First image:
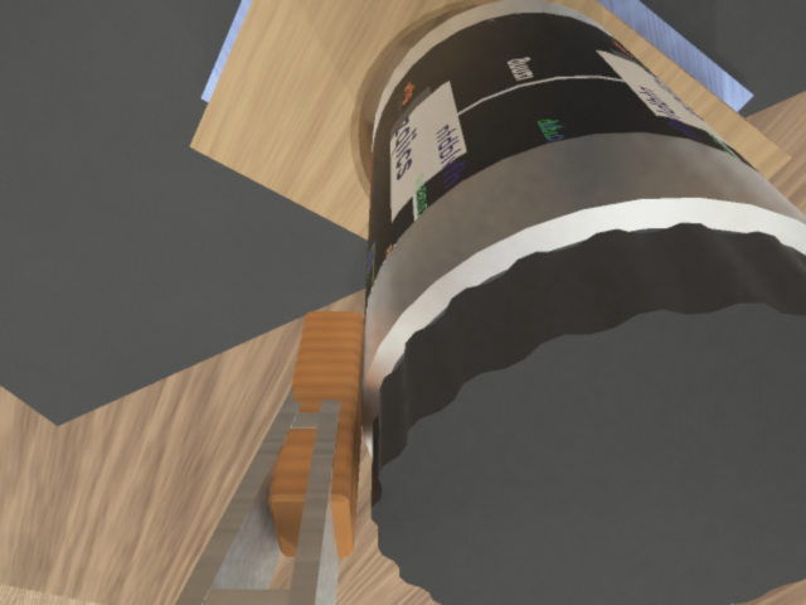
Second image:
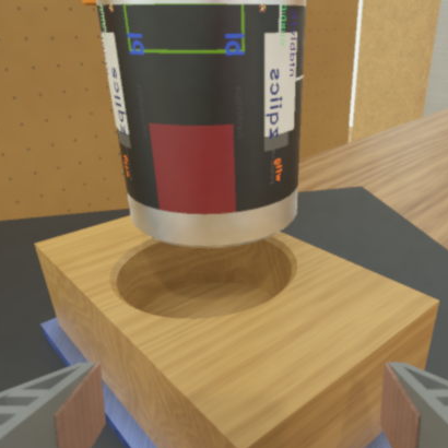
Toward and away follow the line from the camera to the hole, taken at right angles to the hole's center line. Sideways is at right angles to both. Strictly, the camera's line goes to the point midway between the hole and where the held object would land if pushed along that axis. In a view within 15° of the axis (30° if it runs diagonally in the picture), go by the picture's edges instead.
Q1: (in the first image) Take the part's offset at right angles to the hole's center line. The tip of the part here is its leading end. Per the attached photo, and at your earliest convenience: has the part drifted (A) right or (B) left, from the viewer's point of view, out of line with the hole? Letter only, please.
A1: A
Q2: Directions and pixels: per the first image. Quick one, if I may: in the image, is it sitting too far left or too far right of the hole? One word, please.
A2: right
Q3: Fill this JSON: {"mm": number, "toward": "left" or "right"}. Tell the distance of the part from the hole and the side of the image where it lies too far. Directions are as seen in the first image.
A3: {"mm": 5, "toward": "right"}
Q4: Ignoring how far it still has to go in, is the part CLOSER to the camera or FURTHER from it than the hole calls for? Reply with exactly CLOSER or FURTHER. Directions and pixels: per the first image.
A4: CLOSER
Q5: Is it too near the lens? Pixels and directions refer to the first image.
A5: Yes
